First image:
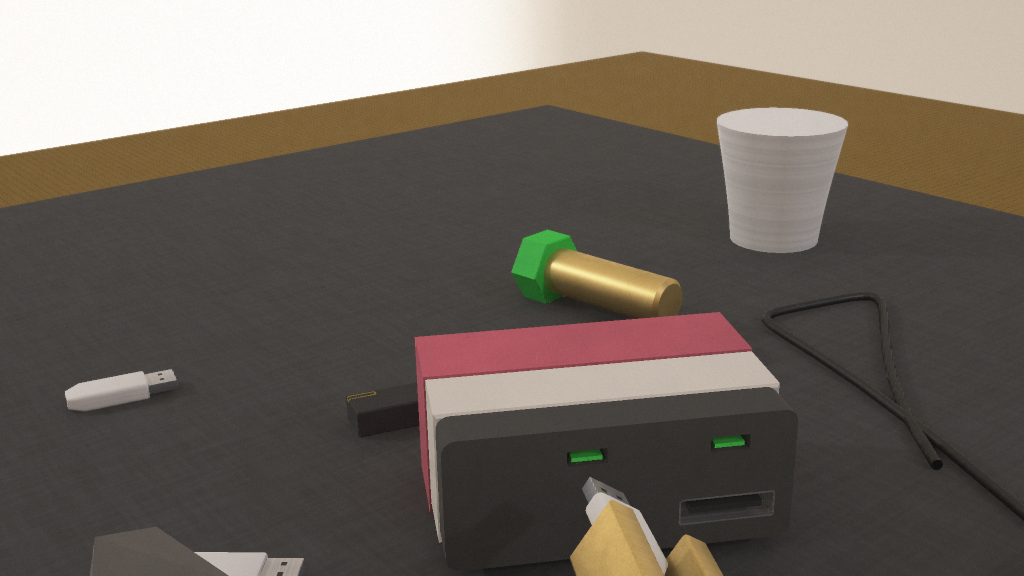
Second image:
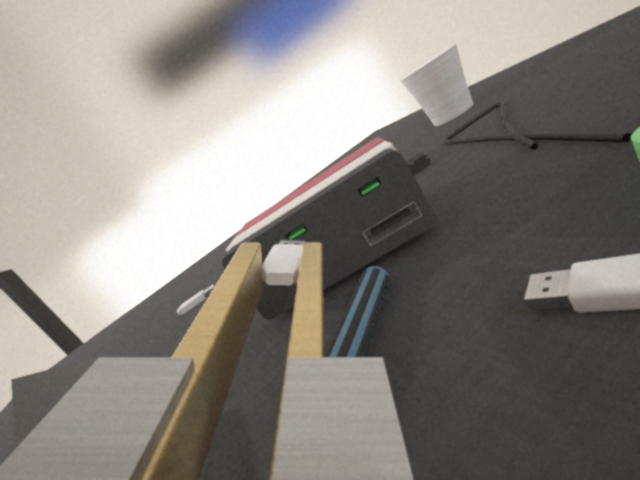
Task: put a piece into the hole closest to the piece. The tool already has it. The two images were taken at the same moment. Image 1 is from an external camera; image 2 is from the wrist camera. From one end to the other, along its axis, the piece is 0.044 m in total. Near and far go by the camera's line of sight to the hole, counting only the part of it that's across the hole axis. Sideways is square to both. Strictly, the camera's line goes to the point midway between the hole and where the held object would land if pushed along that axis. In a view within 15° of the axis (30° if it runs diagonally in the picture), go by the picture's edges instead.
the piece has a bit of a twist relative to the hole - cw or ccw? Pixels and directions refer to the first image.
cw
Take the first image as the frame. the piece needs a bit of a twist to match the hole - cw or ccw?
ccw
